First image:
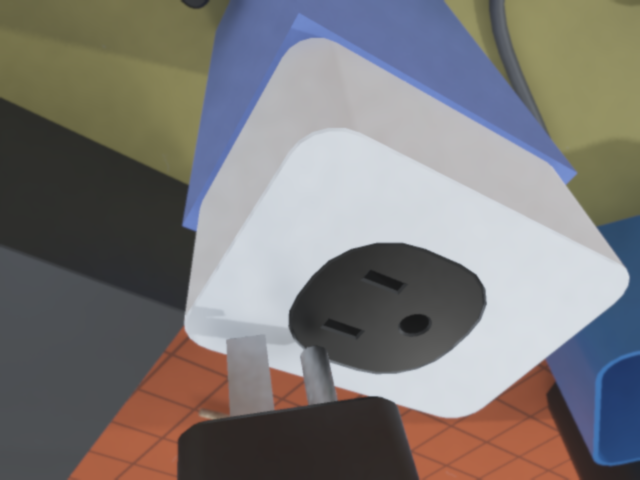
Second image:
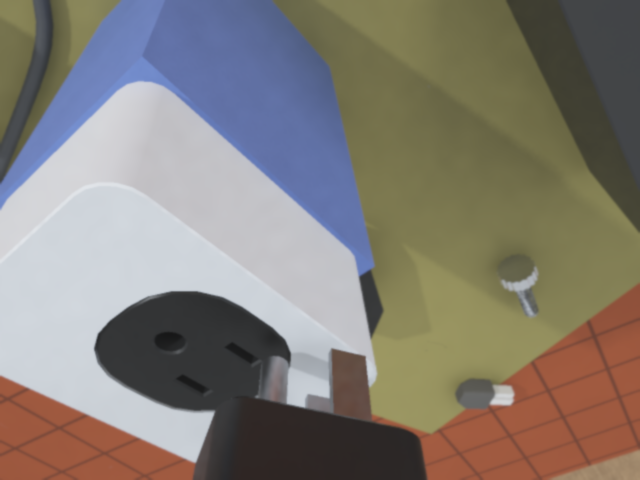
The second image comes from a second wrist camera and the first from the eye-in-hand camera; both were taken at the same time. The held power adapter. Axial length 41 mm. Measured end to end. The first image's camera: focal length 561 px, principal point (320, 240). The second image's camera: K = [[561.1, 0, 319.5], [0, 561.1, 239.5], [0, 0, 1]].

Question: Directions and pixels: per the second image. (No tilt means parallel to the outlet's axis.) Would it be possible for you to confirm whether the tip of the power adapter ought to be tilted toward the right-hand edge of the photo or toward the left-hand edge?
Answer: It ought to be tilted toward the left-hand edge.
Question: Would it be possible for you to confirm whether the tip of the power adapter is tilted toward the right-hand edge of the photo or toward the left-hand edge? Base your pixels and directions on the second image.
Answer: It is tilted toward the right-hand edge.
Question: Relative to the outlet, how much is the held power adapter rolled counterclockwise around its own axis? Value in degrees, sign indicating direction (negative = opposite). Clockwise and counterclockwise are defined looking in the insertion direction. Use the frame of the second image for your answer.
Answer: +31
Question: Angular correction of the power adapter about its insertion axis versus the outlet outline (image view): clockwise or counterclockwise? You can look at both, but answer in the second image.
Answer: clockwise
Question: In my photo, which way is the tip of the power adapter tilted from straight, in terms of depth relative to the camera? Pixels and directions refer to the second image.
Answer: Away from the camera
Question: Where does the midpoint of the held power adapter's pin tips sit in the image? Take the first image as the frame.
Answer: (279, 356)
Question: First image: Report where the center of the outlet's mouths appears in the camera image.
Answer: (387, 315)
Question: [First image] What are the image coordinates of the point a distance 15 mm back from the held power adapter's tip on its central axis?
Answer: (290, 438)
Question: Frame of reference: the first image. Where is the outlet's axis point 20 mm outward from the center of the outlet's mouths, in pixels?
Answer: (411, 419)
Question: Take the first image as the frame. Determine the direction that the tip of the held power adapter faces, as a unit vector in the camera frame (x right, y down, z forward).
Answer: [-0.17, -0.67, 0.72]
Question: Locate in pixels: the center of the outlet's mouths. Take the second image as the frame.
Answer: (195, 358)
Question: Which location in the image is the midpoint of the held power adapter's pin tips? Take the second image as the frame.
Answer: (307, 370)
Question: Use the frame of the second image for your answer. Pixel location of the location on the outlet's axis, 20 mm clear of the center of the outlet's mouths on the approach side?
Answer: (183, 466)
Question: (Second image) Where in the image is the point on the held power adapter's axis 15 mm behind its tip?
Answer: (306, 446)
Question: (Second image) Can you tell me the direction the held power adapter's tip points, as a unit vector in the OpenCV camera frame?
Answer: [-0.01, -0.59, 0.81]
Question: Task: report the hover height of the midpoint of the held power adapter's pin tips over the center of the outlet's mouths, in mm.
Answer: 3 mm
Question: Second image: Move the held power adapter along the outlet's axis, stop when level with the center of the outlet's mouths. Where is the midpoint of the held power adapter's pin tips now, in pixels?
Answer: (305, 356)
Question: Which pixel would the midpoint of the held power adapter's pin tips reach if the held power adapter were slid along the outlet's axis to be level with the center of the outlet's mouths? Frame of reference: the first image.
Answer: (278, 342)
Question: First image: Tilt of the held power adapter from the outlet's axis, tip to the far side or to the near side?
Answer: near side
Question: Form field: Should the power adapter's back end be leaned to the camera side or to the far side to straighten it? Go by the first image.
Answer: The back end should be leaned 3° to the camera side.
